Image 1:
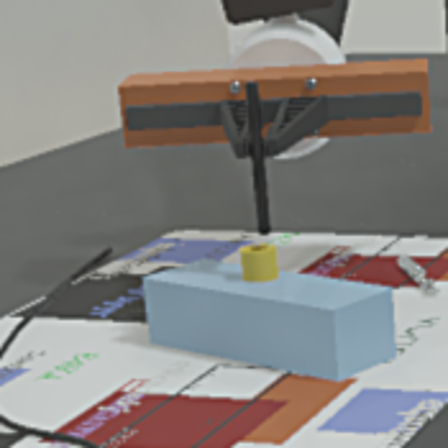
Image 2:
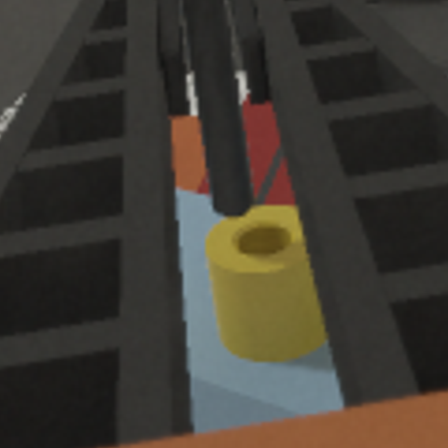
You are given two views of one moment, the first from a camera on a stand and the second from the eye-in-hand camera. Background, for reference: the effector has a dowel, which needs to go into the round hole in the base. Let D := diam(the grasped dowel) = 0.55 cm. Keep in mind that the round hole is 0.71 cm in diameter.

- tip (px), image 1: (264, 234)
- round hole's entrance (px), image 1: (258, 248)
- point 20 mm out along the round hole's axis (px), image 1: (253, 199)
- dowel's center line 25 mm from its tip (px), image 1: (259, 172)
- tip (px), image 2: (234, 210)
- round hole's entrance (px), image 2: (263, 237)
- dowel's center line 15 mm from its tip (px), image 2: (218, 103)
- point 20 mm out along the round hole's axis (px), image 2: (241, 92)
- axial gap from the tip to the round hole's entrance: 5.1 mm
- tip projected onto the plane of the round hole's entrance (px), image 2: (240, 246)
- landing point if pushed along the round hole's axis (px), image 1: (265, 247)
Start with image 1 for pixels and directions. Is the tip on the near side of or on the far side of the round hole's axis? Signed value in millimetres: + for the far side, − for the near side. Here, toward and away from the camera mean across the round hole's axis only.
0.9
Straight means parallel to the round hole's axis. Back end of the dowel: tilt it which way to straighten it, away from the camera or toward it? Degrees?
Toward the camera, 3°
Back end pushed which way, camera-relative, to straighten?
Toward the camera.
